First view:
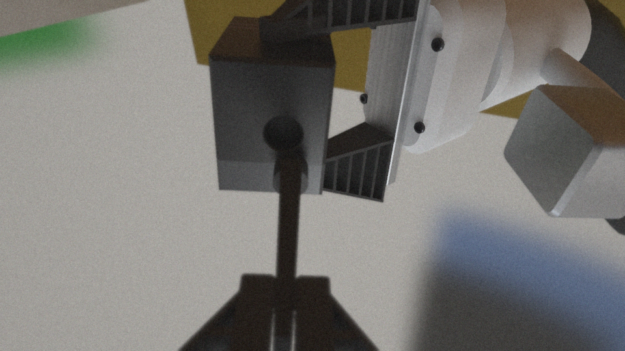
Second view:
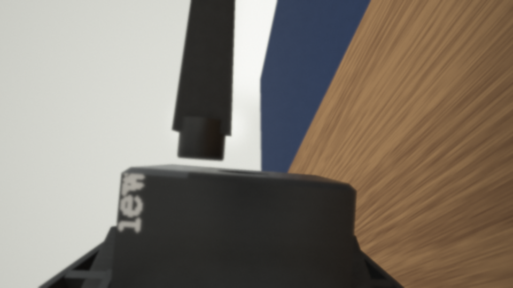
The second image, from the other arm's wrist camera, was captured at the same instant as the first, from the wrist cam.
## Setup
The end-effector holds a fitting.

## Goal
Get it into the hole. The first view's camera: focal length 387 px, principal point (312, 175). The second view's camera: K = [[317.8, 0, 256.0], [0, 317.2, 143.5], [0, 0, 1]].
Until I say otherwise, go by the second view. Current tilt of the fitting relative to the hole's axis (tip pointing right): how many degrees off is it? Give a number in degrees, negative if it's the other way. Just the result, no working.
0.0
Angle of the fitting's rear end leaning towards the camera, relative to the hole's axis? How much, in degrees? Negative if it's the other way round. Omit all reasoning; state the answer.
0.0
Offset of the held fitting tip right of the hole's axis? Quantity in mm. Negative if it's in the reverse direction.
-10
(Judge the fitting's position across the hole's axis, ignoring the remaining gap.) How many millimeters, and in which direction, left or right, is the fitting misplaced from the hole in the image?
10 mm, left
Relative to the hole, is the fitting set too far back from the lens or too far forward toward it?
Too far forward toward the lens, 2 mm.
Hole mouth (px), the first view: (283, 134)
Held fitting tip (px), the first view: (291, 166)
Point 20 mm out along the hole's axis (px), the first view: (279, 171)
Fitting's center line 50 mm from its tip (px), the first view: (284, 301)
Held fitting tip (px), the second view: (200, 159)
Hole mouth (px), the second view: (243, 172)
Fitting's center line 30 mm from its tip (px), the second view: (211, 28)
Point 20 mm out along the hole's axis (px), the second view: (250, 87)
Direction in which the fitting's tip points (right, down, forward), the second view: [-0.08, 1.00, -0.05]
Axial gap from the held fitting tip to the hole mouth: 2 mm
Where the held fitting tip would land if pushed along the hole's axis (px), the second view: (199, 169)
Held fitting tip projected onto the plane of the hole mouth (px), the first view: (291, 162)
